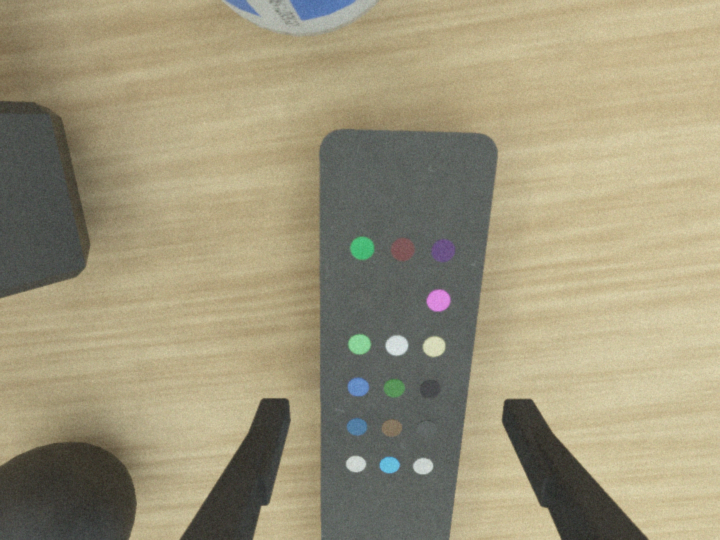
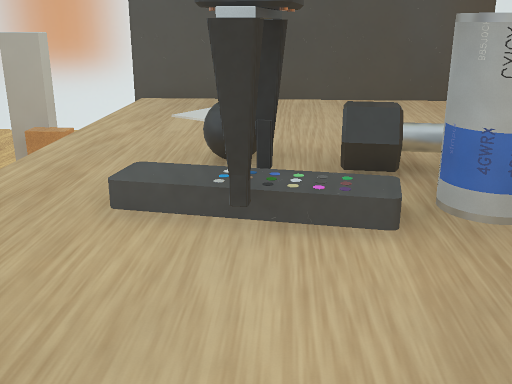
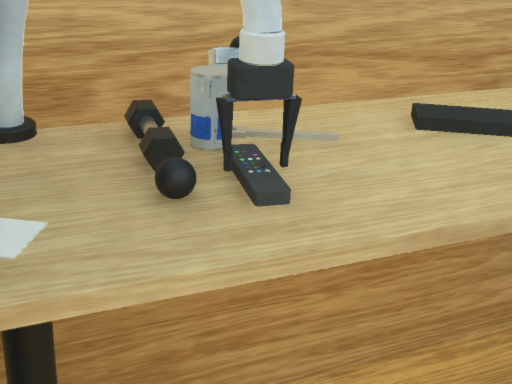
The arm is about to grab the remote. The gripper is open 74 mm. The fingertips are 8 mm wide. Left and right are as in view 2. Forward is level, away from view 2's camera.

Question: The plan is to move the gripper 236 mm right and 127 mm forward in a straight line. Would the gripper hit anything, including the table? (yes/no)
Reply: yes
